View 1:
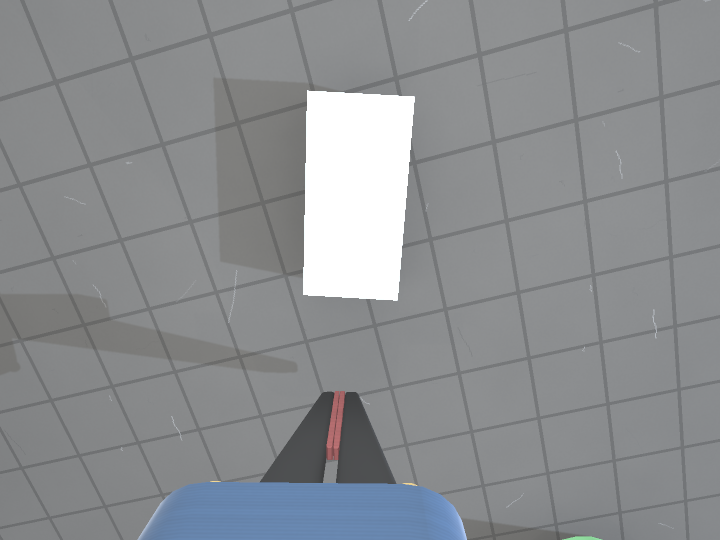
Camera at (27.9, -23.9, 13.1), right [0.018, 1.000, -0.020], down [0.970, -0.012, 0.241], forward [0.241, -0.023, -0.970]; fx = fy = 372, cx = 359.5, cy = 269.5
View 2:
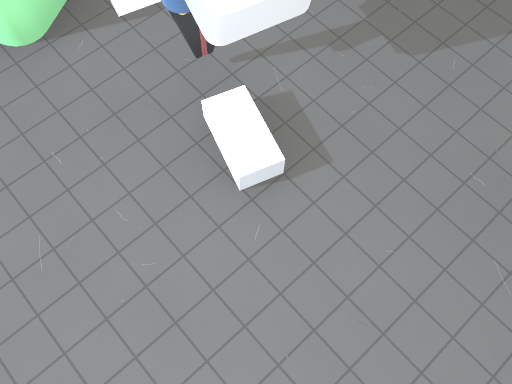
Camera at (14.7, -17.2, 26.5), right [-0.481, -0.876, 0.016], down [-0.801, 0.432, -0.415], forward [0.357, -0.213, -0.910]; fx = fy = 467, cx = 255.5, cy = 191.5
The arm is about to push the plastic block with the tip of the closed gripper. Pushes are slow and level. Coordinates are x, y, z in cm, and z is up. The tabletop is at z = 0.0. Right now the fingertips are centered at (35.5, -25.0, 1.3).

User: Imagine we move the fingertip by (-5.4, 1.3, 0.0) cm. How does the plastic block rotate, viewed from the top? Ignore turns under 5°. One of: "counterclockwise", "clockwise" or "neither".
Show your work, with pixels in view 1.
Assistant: The push goes from (340, 396) to (374, 247).
In view 1, it goes mostly up.
The center of mass is at (356, 200).
The push's line passes right of the center of mass.
Pushing up, right of the center of mass, turns it counterclockwise.
Answer: counterclockwise

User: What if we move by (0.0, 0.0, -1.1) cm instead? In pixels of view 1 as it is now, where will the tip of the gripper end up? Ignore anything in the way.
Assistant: (342, 380)
